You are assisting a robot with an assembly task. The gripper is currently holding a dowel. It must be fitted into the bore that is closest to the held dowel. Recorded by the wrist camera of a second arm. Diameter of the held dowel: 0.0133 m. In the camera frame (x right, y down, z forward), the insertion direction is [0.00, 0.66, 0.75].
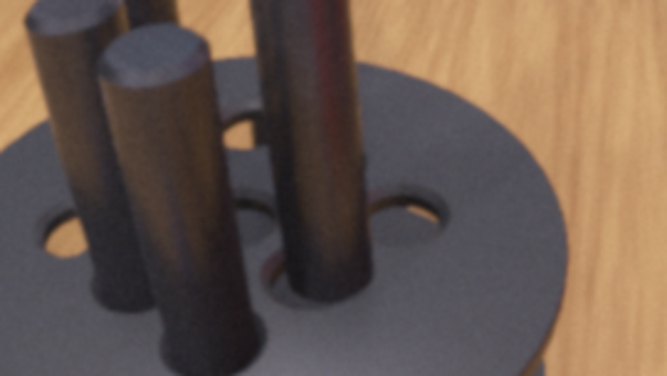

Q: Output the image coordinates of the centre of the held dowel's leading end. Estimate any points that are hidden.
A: (331, 282)
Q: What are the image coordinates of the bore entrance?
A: (312, 273)
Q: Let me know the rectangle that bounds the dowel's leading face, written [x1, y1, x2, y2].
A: [296, 262, 367, 303]
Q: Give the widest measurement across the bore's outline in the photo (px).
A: 88 px
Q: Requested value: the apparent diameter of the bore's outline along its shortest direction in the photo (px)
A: 60 px
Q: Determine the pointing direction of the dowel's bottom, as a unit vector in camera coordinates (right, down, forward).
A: [0.05, 0.77, 0.63]
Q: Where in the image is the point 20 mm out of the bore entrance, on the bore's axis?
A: (301, 170)
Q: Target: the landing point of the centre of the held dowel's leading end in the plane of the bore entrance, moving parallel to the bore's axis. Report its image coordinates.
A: (332, 287)
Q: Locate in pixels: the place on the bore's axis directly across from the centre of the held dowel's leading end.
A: (311, 268)
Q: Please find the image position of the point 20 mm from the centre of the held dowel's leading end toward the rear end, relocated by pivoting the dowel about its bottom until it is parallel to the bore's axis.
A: (322, 178)
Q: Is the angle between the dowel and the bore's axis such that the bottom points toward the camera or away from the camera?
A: toward
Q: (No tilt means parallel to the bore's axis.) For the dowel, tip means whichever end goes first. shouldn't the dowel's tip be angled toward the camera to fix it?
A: no
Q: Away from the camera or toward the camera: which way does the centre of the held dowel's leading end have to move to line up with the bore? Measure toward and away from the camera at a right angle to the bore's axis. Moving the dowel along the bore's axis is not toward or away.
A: away
